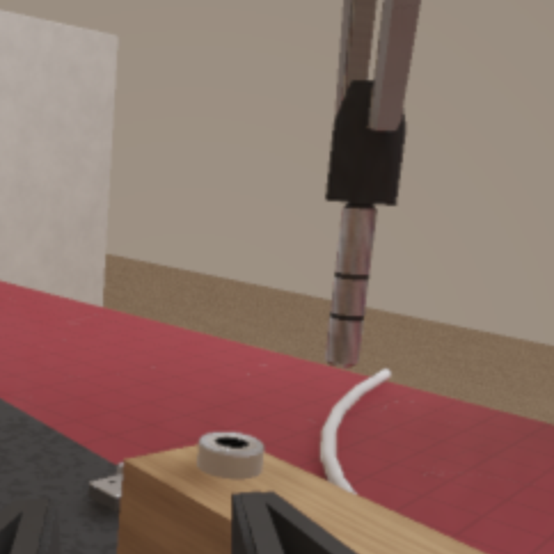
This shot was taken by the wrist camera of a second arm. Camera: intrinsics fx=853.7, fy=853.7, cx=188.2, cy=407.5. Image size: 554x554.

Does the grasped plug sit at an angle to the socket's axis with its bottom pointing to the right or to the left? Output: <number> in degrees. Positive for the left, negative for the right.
-1
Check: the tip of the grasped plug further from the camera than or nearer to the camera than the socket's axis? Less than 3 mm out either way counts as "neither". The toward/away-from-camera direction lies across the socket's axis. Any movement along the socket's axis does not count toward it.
Further
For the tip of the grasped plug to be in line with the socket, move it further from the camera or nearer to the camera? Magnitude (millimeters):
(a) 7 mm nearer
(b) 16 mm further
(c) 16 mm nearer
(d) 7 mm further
a
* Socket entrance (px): (231, 442)
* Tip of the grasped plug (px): (341, 365)
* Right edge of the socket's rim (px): (249, 444)
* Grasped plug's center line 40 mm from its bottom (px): (367, 145)
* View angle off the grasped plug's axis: 79°
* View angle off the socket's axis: 71°
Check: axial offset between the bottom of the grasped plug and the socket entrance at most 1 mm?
No
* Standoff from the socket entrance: 16 mm
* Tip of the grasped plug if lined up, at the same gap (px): (240, 362)
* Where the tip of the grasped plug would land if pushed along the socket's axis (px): (329, 443)
